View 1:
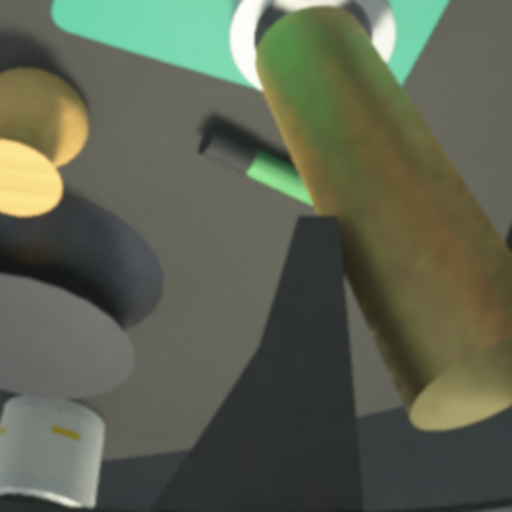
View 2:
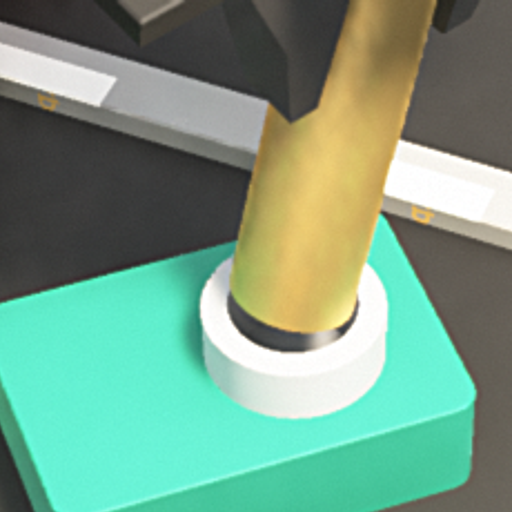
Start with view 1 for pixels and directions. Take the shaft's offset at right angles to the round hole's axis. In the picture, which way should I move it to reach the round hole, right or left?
right
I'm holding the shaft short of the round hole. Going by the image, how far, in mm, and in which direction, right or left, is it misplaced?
0.8 mm, left
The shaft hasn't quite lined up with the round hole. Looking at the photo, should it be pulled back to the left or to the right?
It should be pulled back to the right.
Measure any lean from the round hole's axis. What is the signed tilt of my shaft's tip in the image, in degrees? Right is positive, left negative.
-15°
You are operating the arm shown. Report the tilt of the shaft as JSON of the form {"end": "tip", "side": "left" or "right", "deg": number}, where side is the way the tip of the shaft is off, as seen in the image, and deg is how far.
{"end": "tip", "side": "left", "deg": 15}
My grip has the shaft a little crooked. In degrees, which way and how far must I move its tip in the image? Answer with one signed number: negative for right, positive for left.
-15°
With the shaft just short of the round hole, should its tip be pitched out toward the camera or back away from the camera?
Back away from the camera
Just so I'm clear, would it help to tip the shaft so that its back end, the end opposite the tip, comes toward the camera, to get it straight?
Yes
